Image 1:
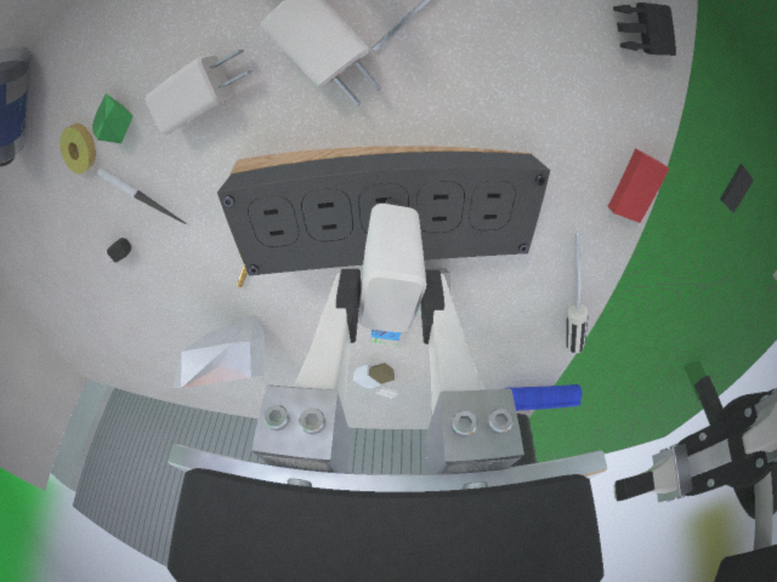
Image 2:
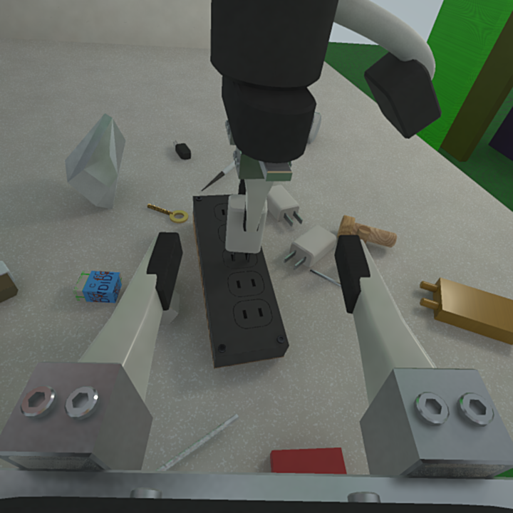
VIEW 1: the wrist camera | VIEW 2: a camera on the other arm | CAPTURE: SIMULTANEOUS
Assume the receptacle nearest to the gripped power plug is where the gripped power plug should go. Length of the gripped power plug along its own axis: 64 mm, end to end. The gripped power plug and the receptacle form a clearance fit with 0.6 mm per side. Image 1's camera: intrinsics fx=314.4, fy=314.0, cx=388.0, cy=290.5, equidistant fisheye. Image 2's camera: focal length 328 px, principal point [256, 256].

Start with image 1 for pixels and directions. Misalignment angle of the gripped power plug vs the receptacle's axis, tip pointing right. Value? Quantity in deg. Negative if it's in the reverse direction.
6

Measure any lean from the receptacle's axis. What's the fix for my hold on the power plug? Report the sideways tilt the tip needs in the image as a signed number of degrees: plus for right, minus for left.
-6°

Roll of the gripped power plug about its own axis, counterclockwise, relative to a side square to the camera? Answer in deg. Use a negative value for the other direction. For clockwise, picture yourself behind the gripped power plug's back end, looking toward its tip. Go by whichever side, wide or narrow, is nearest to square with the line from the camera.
-10

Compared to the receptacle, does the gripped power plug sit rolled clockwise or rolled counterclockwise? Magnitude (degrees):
clockwise, 12°

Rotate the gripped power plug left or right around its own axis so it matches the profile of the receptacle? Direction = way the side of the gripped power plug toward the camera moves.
left

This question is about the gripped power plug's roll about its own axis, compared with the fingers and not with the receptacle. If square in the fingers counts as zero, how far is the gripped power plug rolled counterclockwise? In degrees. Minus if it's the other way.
-10

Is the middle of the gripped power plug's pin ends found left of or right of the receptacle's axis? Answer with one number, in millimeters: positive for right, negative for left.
3.4

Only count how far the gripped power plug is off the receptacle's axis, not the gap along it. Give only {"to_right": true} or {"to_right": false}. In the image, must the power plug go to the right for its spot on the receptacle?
{"to_right": false}

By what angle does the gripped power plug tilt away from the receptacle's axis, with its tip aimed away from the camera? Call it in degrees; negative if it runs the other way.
1
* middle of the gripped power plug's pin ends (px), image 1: [391, 211]
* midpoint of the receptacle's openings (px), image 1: [384, 211]
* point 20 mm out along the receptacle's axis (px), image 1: [387, 234]
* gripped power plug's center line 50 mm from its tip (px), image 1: [390, 280]
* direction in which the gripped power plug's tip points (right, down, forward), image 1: [0.01, -0.70, 0.71]
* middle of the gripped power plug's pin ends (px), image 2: [241, 259]
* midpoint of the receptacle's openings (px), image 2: [240, 257]
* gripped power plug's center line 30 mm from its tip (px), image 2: [244, 234]
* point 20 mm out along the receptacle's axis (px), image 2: [242, 242]
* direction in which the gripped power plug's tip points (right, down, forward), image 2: [-0.12, 0.68, 0.73]
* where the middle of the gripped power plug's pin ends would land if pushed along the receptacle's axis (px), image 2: [240, 260]
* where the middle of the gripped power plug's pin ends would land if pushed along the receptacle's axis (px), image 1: [391, 210]

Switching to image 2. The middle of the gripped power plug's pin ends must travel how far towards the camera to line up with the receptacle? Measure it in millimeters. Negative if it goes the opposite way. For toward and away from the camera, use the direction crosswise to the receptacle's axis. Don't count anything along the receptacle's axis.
-3.2

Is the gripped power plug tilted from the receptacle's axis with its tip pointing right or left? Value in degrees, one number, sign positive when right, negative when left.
1

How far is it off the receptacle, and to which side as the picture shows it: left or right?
1.2 mm to the right

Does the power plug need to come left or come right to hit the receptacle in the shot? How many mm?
Left, 1.2 mm
